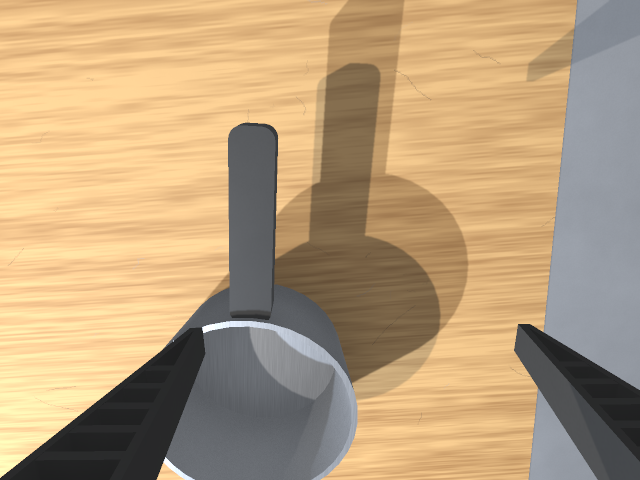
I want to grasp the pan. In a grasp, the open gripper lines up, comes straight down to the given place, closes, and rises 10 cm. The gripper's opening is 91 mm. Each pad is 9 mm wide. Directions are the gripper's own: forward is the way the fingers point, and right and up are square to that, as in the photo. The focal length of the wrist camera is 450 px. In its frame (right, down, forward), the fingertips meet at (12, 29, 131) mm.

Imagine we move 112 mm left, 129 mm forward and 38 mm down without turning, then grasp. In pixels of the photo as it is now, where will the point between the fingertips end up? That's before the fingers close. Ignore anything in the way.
(151, 277)

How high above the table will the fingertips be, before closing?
28 mm

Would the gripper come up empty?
Yes.
